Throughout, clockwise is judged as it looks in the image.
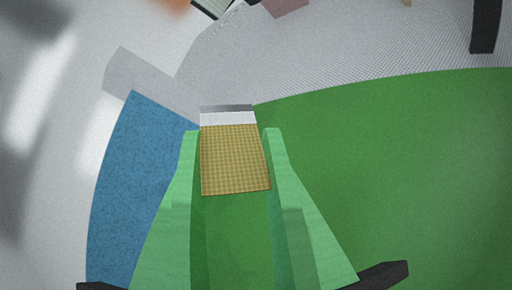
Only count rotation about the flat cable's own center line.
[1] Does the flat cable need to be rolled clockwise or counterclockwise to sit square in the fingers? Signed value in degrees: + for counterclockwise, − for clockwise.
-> 4
